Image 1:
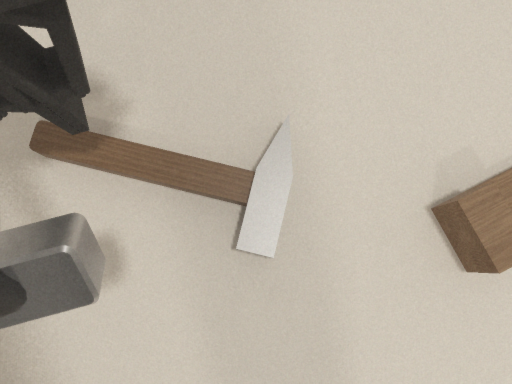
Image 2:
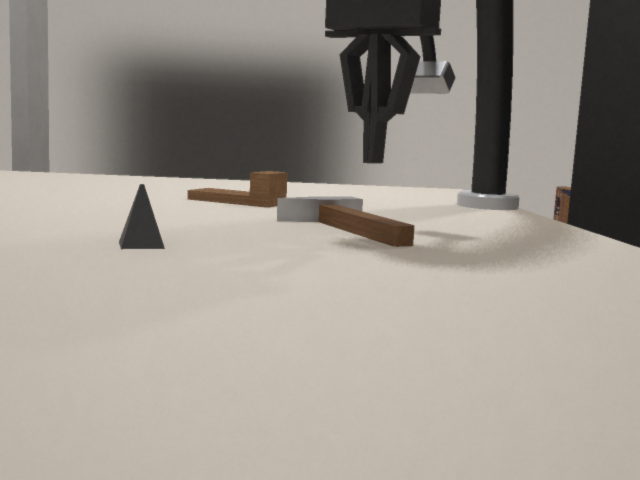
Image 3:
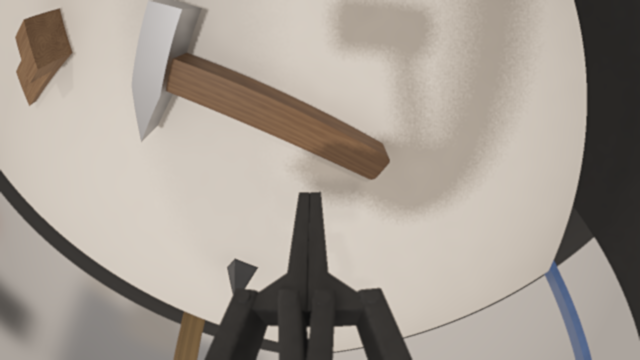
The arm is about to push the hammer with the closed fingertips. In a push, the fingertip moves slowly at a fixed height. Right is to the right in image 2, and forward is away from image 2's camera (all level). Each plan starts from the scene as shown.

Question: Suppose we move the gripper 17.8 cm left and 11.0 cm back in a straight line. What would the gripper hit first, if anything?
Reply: Nothing

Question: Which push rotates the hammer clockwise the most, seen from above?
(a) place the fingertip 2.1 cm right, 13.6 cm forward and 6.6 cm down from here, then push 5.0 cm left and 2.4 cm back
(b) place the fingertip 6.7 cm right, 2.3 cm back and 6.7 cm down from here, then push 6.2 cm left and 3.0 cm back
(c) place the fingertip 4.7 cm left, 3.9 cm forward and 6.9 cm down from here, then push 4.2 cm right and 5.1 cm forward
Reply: (b)

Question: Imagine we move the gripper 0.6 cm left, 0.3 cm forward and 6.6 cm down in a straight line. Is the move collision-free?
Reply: No.

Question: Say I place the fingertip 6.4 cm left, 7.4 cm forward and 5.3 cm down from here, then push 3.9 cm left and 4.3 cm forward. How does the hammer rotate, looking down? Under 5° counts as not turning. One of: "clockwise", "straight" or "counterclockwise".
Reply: clockwise

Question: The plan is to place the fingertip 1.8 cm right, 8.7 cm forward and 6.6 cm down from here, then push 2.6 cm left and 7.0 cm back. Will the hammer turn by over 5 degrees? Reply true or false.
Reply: true

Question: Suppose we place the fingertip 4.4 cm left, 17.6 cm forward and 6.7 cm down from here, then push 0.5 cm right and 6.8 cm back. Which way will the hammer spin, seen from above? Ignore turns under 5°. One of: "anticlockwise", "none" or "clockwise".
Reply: none
